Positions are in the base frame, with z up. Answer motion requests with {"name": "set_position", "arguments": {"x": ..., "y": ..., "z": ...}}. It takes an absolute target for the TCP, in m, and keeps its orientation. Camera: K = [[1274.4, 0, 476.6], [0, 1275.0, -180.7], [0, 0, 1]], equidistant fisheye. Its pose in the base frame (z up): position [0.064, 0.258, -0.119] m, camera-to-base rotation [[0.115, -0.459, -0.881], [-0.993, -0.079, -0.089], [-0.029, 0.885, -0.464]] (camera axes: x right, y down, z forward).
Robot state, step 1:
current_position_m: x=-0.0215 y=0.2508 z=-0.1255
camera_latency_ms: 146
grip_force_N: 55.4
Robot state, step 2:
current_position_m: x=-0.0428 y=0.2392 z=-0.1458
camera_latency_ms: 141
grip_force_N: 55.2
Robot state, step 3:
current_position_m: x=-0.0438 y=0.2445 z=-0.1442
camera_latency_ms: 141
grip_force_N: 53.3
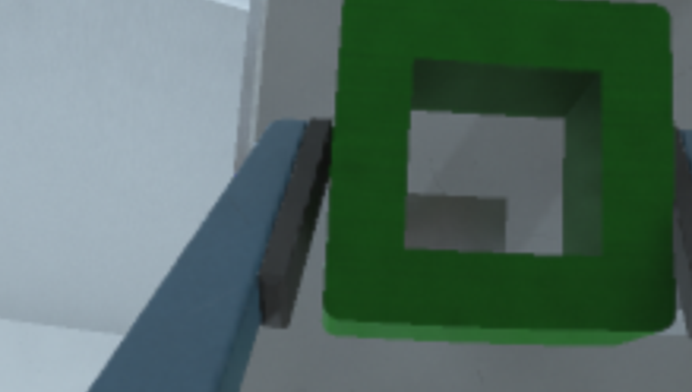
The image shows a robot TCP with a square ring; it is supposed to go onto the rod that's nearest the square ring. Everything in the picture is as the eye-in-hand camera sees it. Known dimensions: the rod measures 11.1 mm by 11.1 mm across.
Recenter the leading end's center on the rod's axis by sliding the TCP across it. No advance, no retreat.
{"name": "set_position", "arguments": {"x": -0.0438, "y": 0.2446, "z": -0.1428}}

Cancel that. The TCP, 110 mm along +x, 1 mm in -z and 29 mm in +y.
{"name": "set_position", "arguments": {"x": 0.0662, "y": 0.2735, "z": -0.1452}}

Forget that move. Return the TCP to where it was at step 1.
{"name": "set_position", "arguments": {"x": -0.0215, "y": 0.2508, "z": -0.1255}}
